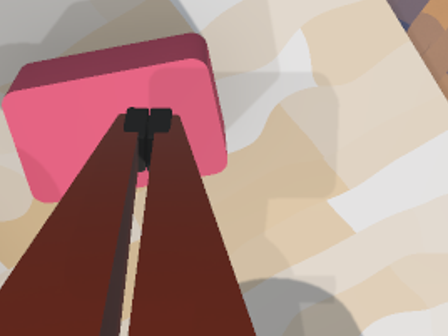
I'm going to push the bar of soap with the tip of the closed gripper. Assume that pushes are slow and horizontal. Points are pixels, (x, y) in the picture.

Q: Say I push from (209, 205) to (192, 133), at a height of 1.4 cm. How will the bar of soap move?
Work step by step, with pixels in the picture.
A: In the picture, it goes mostly up.
The center of mass is at (120, 117).
The push's line passes right of the center of mass.
Pushing up, right of the center of mass, turns it counterclockwise.
Answer: It slides, and turns counterclockwise by about 20° (seen from above).
